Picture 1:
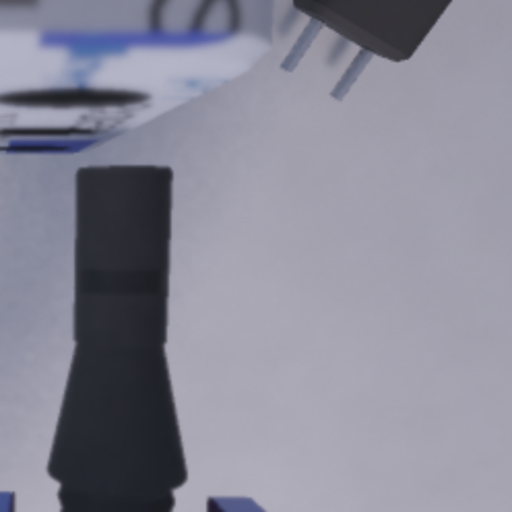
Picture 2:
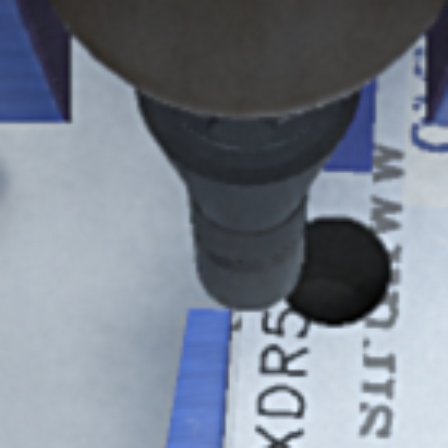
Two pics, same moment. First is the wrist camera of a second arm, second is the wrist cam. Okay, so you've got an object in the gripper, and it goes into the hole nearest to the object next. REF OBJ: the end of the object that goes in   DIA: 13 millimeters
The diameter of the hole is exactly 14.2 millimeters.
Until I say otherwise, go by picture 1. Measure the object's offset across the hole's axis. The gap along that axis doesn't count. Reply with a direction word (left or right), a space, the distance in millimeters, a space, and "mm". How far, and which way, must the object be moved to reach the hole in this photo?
left 11 mm

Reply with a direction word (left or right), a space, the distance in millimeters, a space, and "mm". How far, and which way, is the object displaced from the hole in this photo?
right 11 mm

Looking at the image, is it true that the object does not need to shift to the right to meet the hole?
Yes
